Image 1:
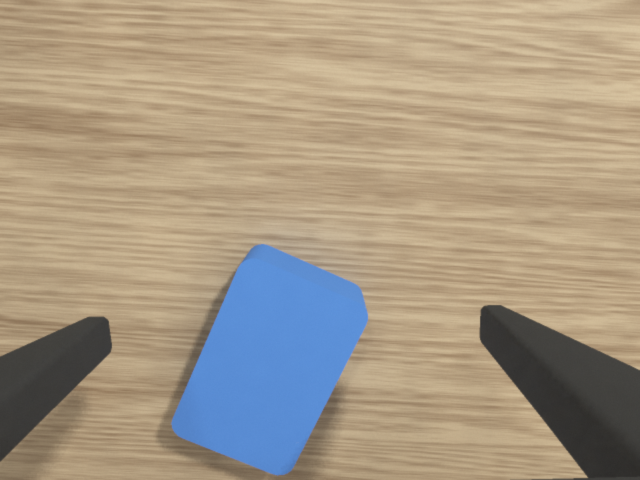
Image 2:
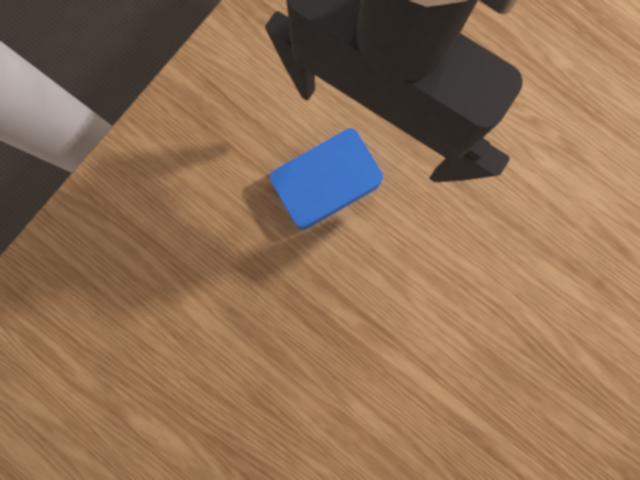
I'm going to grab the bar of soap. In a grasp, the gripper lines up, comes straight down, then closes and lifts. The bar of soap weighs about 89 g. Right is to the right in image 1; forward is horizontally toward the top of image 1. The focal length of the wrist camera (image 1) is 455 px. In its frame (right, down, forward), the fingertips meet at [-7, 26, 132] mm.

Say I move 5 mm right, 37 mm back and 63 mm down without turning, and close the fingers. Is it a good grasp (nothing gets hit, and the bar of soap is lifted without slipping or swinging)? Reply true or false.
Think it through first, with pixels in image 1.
Open fingertips: [195, 353] and [437, 347]
Their height above the table: 5 mm
Way in: clear.
The fingers overlap it by 19 mm from their tips.
Width at the pads: 60 mm
Once gripped, the pads press on it about 20° from head-on.
Weight: about 89 g
Center of mass: [270, 358], 1 mm horizontally from the middle of where it's gripped
The pads can hold that.
Answer: true

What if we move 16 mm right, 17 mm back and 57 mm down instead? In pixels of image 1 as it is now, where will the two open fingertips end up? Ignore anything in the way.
[214, 316] and [469, 308]

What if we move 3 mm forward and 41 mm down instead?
[159, 282] and [443, 273]

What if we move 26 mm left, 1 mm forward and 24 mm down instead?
[66, 302] and [378, 293]

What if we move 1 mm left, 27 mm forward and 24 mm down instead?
[134, 226] and [458, 215]
